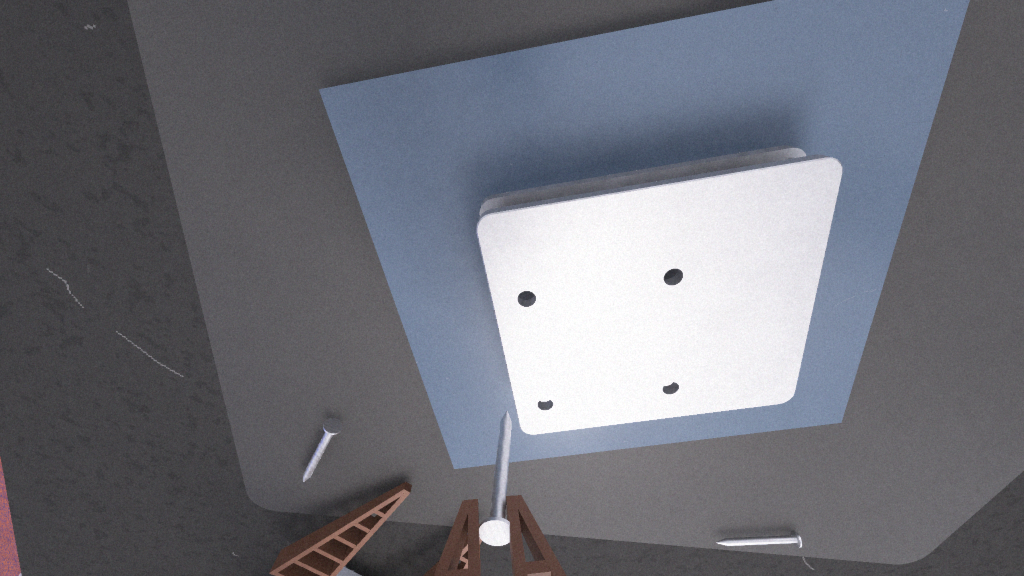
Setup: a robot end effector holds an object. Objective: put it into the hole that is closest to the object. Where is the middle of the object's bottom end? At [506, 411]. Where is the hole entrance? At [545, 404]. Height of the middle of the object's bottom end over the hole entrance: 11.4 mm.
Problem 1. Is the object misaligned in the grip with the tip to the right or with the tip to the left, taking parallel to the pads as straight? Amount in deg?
9° right
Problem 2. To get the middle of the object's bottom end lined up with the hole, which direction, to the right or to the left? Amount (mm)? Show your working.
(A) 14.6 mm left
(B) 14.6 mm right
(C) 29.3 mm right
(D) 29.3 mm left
Tip at [506, 411], hole at [545, 404]
Gap along the axis ≈ 11.4 mm
Pushed straight in, it lands at [507, 389]
Its miss has a component of 37.4 px to the left
Scale that way ≈ 2.56 px/mm
Offset = 37.4 / 2.56 = 14.6 mm
Answer: B
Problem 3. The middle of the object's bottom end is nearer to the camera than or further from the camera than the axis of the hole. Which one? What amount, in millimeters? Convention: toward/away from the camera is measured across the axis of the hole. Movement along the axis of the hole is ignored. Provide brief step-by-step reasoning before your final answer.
Tip at [506, 411], hole at [545, 404]
Gap along the axis ≈ 11.4 mm
Pushed straight in, it lands at [507, 389]
Its miss has a component of 16.8 px nearer to the camera
Scale that way ≈ 1.92 px/mm
Offset = 16.8 / 1.92 = 8.8 mm
Answer: 8.8 mm nearer
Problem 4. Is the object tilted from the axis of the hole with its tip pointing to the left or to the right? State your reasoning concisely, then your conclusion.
Tip at [506, 411]
30 mm back along its center line: [501, 476]
If it were straight, that would be at [506, 486]
The difference has a component of 4.5 px to the left
At about 3.39 px/mm, that's 4.5 / 3.39 = 1.3 mm
Its rear end leans asin(1.3 / 30) = 2° that way, so its tip points to the right
Answer: right
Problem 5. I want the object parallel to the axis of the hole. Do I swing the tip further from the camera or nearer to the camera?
nearer
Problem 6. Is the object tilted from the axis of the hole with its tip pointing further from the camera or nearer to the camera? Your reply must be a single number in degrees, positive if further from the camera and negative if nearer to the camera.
+8
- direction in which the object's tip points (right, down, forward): [0.05, -0.35, 0.93]
